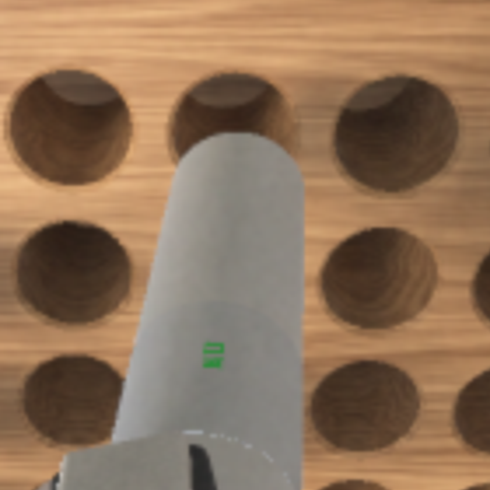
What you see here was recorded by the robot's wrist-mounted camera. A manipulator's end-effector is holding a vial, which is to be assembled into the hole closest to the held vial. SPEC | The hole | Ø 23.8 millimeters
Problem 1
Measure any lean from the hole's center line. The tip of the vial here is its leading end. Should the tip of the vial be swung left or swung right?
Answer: It should be swung left.
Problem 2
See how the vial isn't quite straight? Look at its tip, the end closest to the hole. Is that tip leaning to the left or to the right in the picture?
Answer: Right
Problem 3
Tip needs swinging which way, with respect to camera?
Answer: Away from the camera.
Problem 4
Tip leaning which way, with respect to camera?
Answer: Toward the camera.
